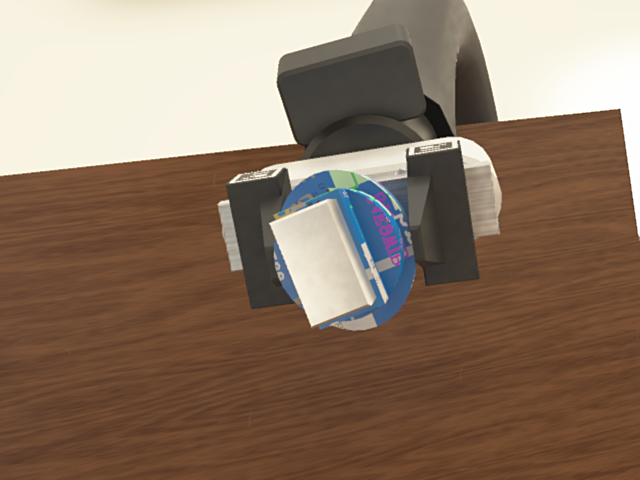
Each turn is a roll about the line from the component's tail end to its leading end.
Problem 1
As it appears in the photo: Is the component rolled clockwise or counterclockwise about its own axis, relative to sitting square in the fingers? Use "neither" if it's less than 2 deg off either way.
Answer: counterclockwise
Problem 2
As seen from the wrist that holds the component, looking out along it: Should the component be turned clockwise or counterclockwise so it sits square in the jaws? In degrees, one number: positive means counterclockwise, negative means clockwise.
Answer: 14
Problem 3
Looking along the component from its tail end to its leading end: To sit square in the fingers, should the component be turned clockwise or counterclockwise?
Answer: counterclockwise
